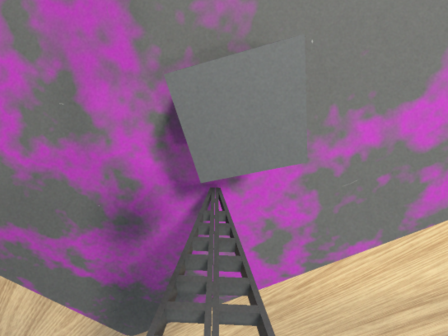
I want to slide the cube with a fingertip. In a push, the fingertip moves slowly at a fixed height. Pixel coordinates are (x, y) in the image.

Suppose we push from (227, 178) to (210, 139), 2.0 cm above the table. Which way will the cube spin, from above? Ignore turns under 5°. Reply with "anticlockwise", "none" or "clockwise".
clockwise
